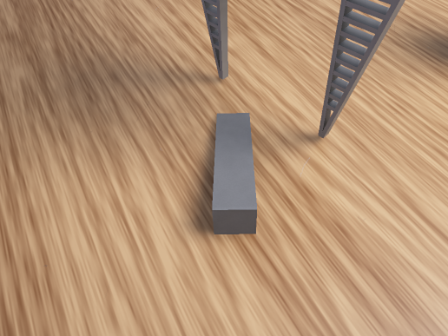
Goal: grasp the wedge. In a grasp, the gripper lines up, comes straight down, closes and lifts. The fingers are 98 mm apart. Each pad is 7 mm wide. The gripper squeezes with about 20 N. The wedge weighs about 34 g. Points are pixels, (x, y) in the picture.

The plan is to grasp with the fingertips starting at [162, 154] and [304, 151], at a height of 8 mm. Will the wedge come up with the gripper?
Yes.
